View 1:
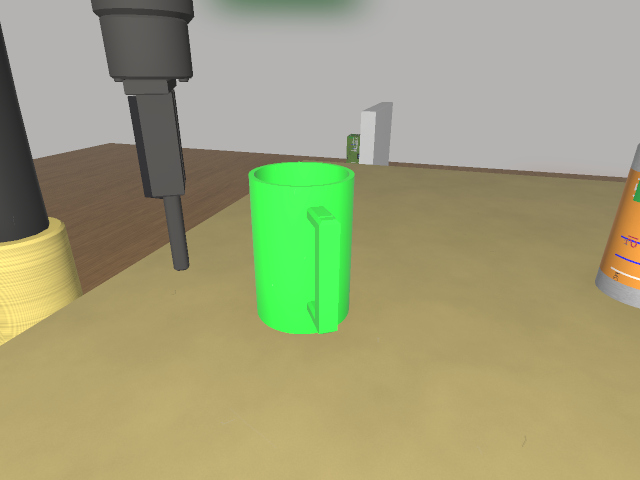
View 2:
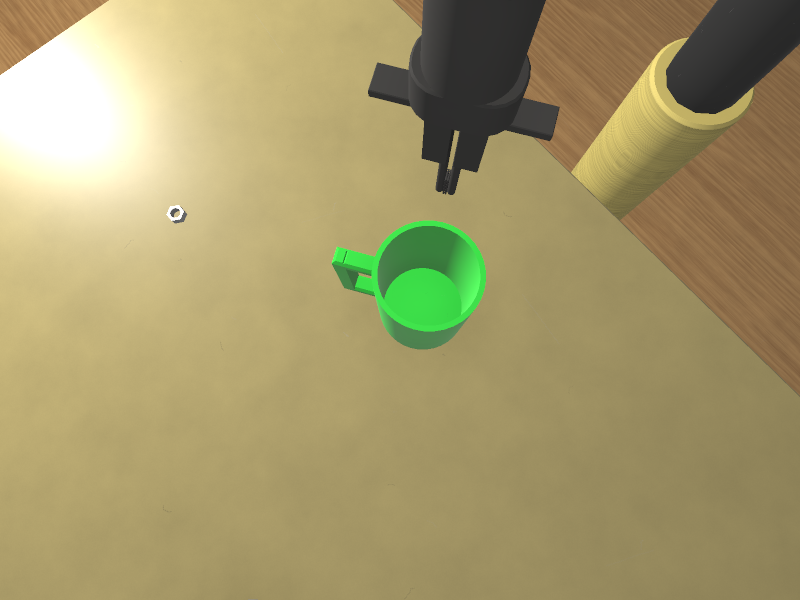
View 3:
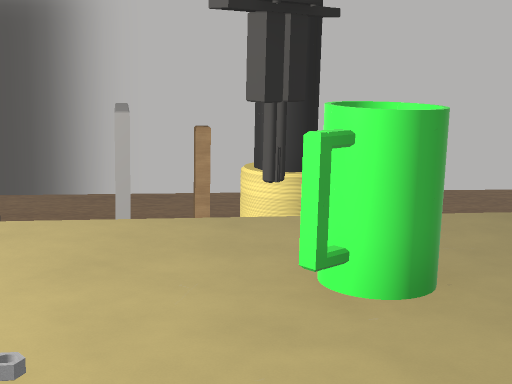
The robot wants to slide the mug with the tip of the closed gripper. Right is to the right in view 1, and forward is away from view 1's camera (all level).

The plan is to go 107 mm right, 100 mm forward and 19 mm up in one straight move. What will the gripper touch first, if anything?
The mug
